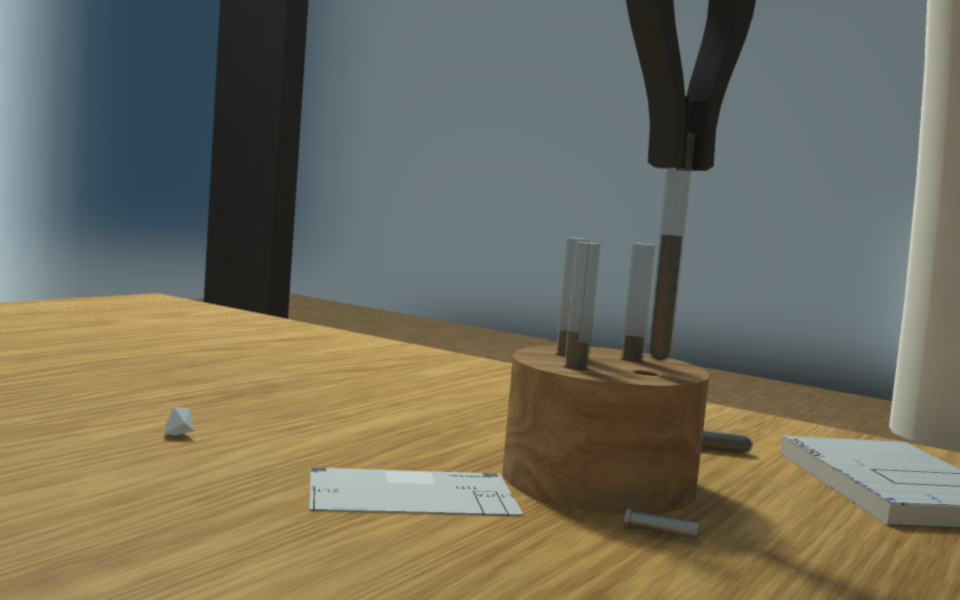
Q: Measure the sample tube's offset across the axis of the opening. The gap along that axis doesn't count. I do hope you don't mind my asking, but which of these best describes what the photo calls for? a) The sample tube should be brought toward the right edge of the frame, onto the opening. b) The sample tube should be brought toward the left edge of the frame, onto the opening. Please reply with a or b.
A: b
